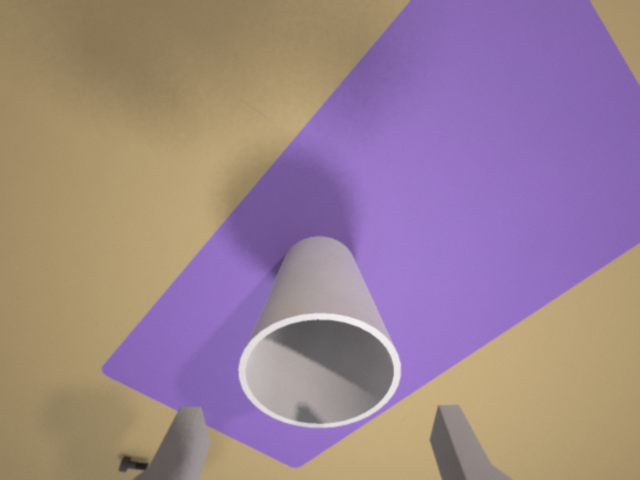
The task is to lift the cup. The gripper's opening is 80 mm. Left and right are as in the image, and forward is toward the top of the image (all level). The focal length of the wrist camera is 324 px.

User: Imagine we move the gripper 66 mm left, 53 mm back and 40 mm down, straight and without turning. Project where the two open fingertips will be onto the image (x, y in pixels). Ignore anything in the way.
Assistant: [120, 416] and [270, 415]

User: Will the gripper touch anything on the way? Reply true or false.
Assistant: false
